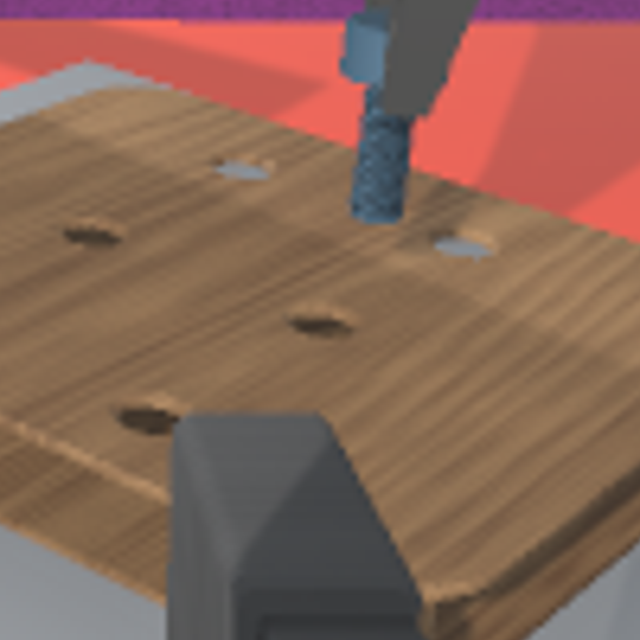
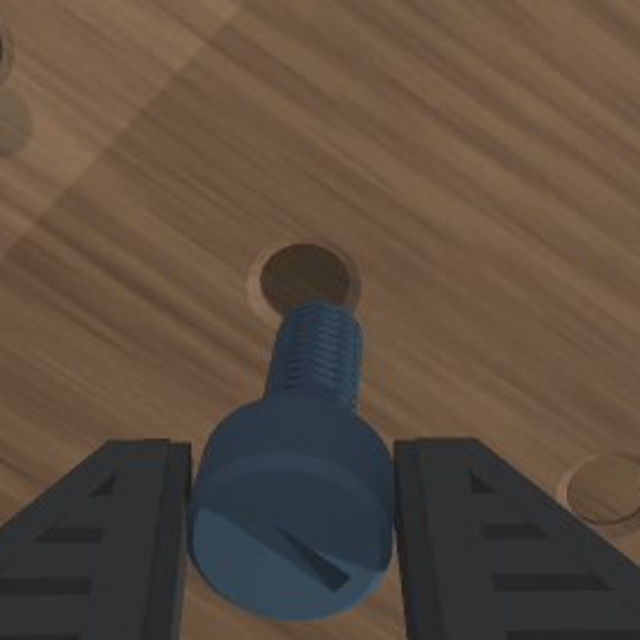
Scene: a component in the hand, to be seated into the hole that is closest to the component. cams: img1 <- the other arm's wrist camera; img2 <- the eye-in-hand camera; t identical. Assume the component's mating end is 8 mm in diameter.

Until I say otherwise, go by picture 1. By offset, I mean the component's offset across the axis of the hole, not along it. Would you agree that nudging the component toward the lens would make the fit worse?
Yes

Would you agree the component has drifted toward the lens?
Yes

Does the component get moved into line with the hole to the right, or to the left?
left

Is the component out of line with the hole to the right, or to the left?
right

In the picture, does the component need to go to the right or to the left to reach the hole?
It needs to go to the left.

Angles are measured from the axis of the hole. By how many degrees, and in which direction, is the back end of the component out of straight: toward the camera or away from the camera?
4°, away from the camera

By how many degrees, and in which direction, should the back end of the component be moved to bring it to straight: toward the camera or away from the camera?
4°, toward the camera

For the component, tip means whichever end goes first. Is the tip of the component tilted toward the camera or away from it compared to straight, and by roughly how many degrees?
Toward the camera, 4°
